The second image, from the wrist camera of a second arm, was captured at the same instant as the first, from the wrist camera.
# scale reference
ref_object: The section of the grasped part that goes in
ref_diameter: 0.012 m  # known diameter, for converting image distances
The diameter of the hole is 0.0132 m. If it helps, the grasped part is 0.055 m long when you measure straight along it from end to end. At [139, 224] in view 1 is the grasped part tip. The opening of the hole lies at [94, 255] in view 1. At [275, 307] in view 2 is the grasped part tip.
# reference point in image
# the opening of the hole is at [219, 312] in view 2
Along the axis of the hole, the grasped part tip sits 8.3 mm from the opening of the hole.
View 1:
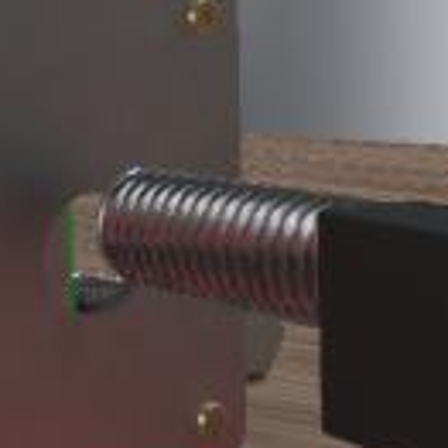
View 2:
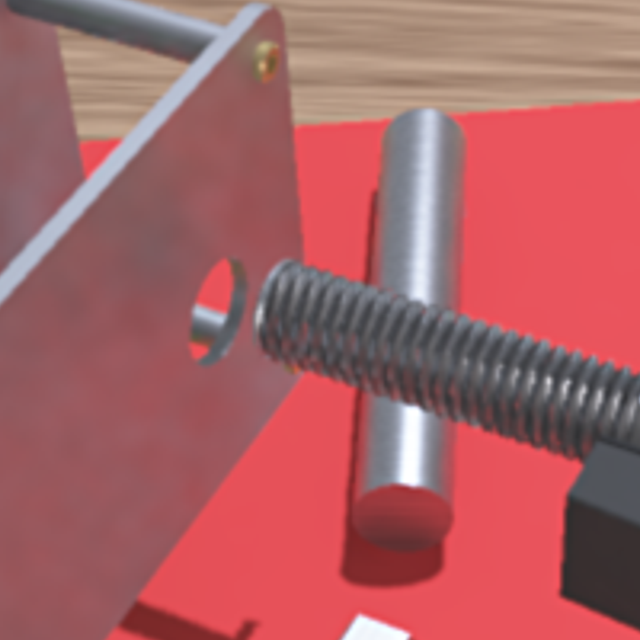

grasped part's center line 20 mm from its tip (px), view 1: [282, 252]
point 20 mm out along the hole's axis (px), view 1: [224, 285]
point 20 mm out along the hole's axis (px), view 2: [369, 362]
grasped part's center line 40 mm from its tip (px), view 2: [596, 413]
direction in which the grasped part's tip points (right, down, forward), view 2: [-0.89, -0.35, 0.30]
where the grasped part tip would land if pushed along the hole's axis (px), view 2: [212, 287]
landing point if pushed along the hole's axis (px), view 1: [89, 214]
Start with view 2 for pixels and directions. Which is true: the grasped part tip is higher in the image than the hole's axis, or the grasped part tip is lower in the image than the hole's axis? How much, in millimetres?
higher, 3 mm
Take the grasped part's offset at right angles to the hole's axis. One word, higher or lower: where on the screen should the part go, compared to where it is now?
lower
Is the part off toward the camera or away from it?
toward
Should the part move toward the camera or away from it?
away
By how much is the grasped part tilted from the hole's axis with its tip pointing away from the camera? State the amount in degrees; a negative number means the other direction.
0
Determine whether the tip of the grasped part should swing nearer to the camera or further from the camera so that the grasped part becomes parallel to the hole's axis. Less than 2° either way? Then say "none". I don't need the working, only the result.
none
